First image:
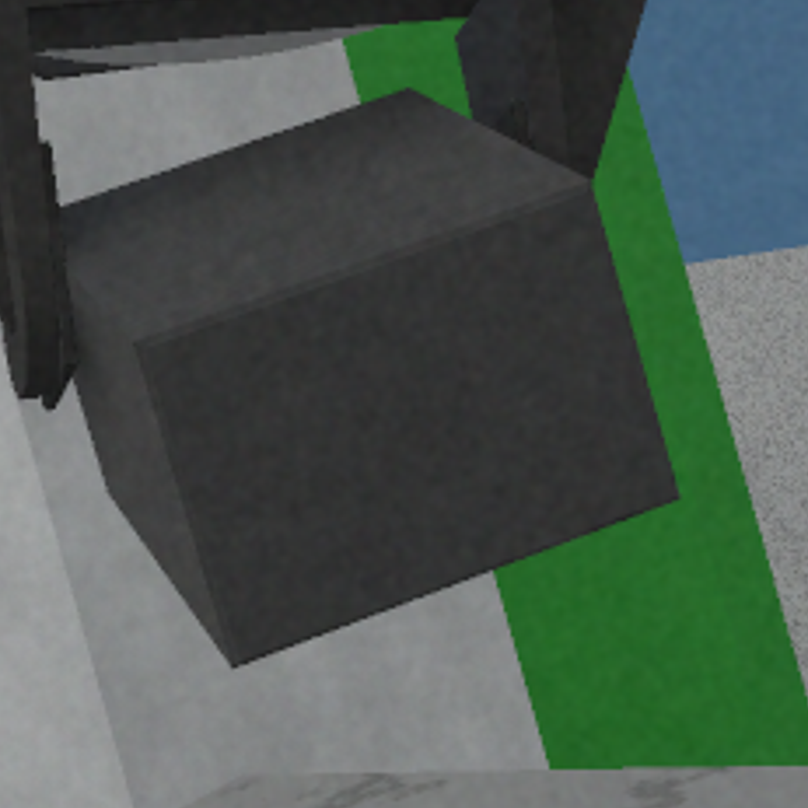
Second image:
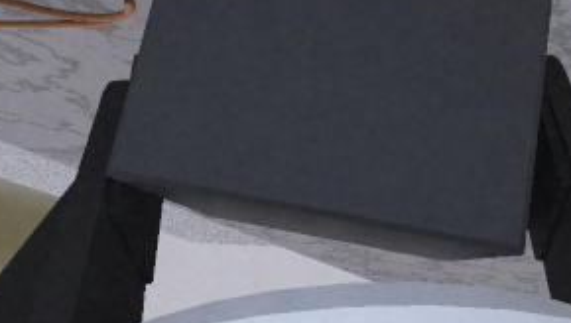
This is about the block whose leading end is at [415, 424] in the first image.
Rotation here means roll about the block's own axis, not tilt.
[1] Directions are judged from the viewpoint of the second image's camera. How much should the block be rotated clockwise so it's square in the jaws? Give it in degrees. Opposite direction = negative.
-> -14
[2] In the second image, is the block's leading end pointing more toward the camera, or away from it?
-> away
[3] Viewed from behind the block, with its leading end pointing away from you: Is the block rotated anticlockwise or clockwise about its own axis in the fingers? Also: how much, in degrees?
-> clockwise, 14°
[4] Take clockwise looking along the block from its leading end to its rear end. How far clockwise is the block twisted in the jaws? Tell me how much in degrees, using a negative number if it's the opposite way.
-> -14
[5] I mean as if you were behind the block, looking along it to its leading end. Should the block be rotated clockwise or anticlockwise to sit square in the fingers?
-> anticlockwise
